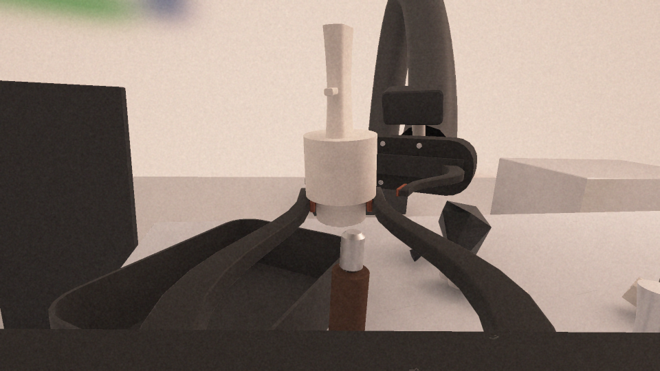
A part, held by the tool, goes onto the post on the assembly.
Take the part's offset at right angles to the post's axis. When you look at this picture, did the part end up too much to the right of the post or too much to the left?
left
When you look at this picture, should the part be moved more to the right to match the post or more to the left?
right
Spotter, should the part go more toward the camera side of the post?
No
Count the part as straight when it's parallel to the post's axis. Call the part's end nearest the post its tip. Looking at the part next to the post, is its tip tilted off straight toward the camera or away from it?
Its tip is tilted off away from the camera.
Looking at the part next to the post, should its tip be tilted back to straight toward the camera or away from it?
Its tip should be tilted back toward the camera.
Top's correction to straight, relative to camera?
5° away from the camera.
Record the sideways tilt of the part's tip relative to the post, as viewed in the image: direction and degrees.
Right, 4°
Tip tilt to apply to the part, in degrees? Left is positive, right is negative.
+4°
